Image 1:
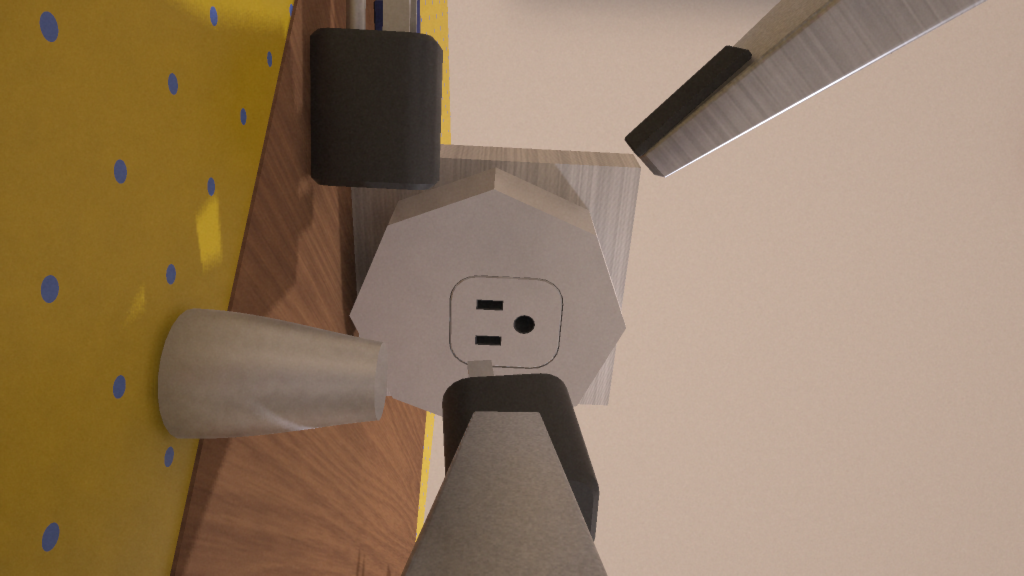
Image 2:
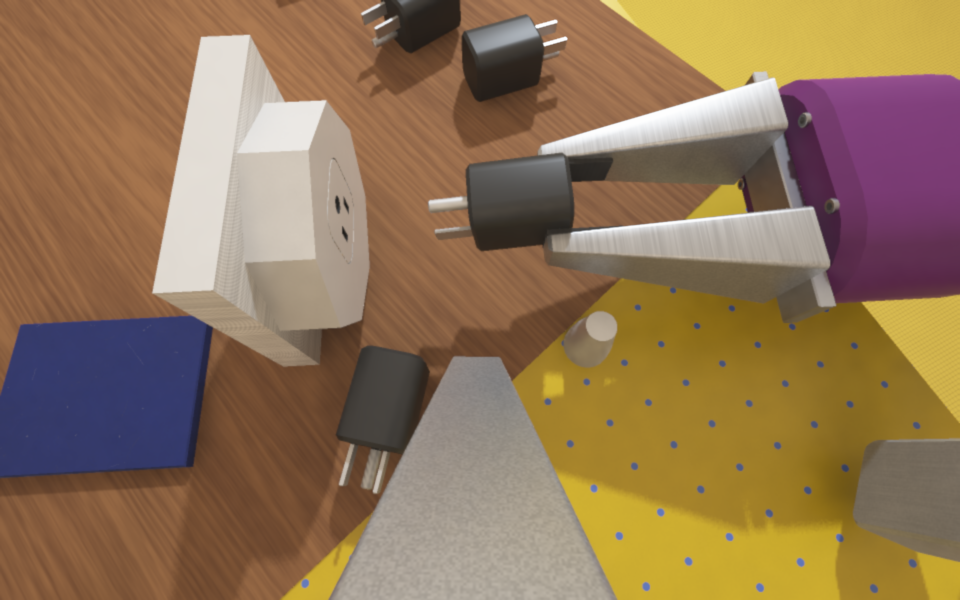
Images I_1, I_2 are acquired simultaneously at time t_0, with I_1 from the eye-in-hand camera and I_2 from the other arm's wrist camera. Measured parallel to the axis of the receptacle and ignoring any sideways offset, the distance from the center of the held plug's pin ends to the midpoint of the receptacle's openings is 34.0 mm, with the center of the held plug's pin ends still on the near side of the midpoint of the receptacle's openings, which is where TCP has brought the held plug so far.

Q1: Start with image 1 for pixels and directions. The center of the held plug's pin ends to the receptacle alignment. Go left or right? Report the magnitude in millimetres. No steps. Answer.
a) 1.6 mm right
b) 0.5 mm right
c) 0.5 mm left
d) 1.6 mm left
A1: a
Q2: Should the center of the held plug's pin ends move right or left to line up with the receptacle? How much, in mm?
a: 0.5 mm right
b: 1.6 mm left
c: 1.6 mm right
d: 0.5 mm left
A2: c
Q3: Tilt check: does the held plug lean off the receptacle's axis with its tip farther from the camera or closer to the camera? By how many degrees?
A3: Closer, 0.4°
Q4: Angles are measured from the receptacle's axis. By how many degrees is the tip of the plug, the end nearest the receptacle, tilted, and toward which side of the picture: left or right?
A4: 6.8° to the left
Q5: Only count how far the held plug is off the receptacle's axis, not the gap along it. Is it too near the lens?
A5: Yes
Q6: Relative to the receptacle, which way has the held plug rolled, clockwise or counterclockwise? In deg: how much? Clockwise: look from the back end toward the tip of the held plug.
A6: Counterclockwise, 2.2°
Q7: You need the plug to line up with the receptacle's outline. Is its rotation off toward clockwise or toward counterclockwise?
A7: It's off toward counterclockwise.
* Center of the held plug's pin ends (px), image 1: (498, 381)
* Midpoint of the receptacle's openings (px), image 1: (505, 323)
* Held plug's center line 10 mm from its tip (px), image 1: (502, 403)
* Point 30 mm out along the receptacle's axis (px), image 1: (504, 377)
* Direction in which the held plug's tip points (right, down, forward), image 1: [-0.12, -0.45, 0.88]
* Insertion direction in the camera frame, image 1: [0.00, -0.45, 0.89]
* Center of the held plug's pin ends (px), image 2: (432, 214)
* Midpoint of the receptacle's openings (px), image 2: (342, 212)
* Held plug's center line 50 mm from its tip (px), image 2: (564, 199)
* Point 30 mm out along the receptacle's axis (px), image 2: (421, 209)
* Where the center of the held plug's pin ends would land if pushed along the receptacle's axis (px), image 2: (343, 218)
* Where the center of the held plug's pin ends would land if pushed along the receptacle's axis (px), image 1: (500, 319)
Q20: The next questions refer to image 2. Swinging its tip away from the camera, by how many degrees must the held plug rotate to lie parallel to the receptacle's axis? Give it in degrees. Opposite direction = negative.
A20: -5.8
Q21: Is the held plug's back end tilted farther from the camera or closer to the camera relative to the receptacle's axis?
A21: Closer
